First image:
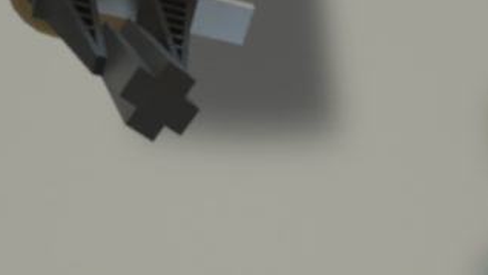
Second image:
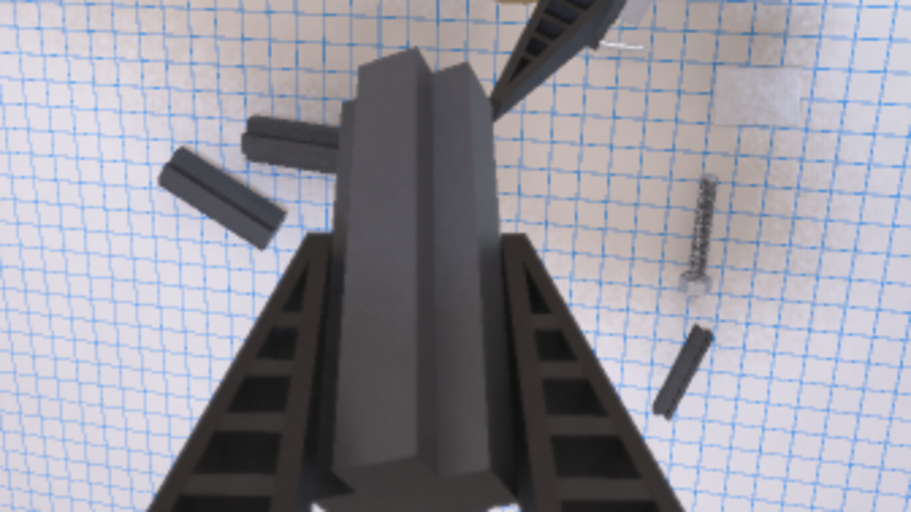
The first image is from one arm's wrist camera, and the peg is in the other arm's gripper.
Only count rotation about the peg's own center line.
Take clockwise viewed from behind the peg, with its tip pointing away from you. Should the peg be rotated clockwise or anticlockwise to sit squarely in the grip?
clockwise
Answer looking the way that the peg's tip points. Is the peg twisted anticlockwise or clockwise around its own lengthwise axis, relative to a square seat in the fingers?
anticlockwise
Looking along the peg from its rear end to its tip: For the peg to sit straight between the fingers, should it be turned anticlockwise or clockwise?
clockwise
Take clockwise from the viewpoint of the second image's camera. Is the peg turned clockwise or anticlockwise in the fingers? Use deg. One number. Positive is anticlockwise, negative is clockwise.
24
